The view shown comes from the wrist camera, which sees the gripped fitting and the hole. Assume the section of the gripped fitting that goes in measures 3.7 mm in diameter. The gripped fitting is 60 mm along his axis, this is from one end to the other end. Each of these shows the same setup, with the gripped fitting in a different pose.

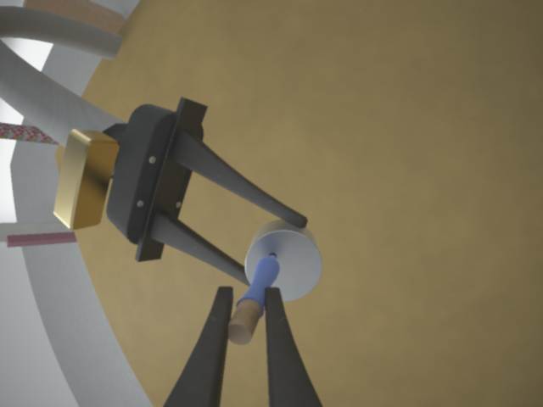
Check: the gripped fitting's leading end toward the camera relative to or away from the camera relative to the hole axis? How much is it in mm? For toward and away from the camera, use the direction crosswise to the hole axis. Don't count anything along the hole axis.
0.0 mm
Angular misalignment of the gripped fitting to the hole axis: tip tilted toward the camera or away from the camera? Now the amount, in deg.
Toward, 6°
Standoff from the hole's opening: 2.4 mm

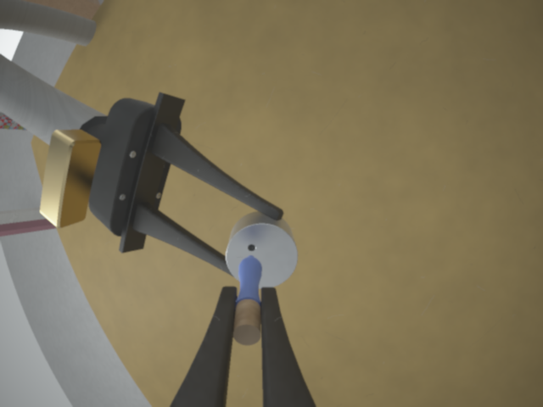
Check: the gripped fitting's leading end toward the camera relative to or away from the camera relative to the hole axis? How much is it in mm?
0.0 mm
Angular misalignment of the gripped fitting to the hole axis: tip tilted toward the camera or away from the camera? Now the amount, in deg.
0°
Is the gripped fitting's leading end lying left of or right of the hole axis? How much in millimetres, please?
0.0 mm
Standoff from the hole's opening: 13.7 mm

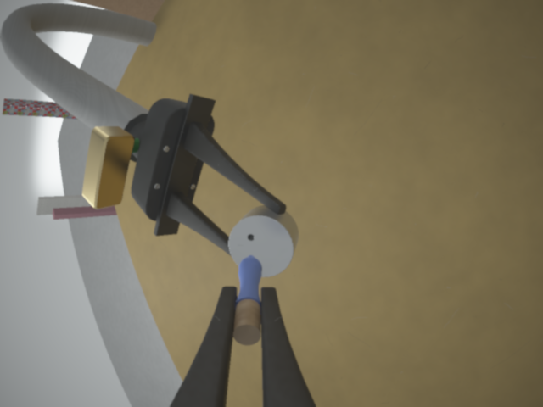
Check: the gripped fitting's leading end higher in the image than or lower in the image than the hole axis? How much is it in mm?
0.0 mm
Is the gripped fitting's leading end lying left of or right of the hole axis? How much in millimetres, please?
Right, 7.7 mm
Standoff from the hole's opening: 27.9 mm

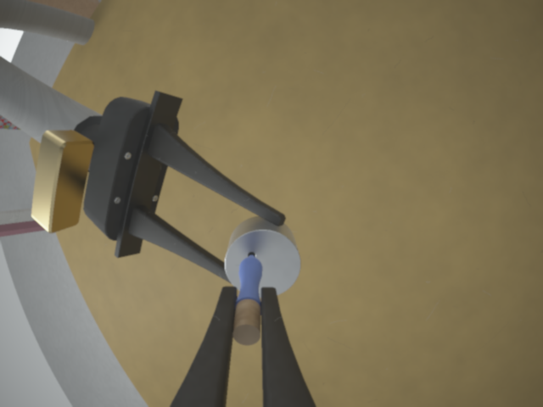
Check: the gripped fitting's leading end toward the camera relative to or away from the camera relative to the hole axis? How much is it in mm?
0.0 mm
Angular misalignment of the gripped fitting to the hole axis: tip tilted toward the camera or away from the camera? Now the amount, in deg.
0°
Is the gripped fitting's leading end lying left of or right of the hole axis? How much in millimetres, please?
0.0 mm
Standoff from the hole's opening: 3.6 mm

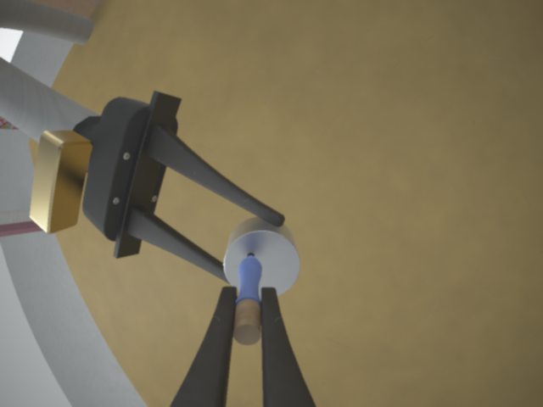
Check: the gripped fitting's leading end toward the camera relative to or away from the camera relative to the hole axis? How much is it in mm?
0.0 mm
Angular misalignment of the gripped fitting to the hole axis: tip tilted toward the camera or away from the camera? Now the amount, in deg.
0°
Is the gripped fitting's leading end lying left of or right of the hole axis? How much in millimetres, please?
0.0 mm
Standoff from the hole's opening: 2.6 mm

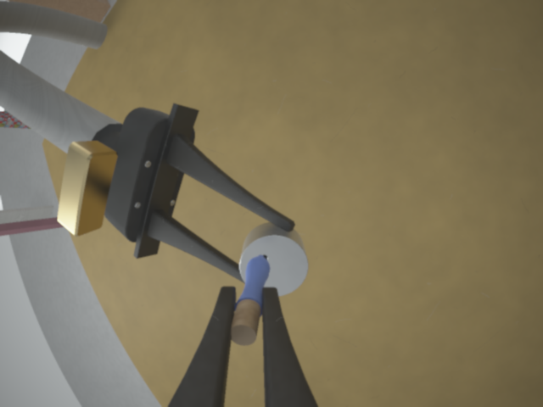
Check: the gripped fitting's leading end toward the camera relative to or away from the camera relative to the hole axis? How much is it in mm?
Toward, 8.8 mm
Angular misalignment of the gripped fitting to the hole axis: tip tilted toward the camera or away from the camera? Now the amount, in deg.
Toward, 1°
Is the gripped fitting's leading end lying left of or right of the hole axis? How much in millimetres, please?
Left, 1.8 mm
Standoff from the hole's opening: 18.9 mm

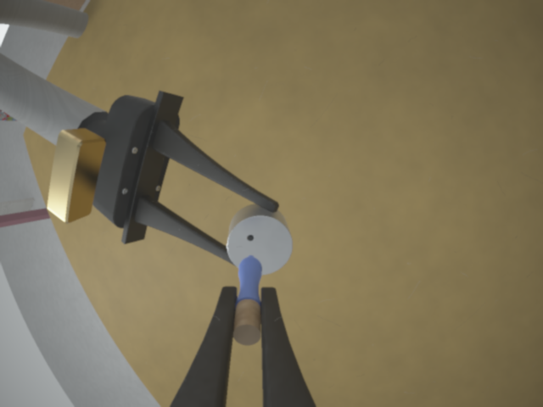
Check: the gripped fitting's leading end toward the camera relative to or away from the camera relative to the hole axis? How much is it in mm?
Toward, 1.9 mm
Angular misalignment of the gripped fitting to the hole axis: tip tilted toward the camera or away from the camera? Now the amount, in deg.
Away, 3°
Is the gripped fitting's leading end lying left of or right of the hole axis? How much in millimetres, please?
Left, 0.1 mm
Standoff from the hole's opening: 29.8 mm

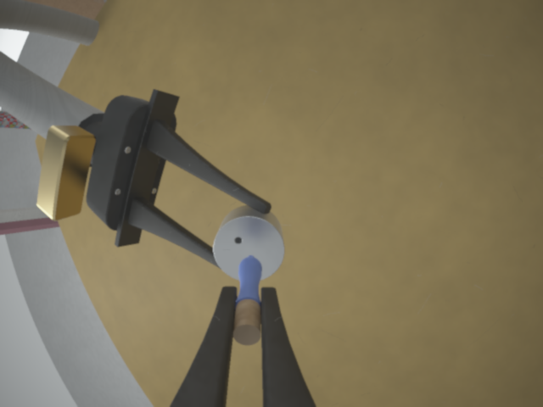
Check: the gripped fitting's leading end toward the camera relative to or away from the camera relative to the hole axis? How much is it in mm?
Away, 1.8 mm
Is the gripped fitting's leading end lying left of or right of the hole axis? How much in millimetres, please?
Right, 8.0 mm
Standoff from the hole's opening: 16.1 mm
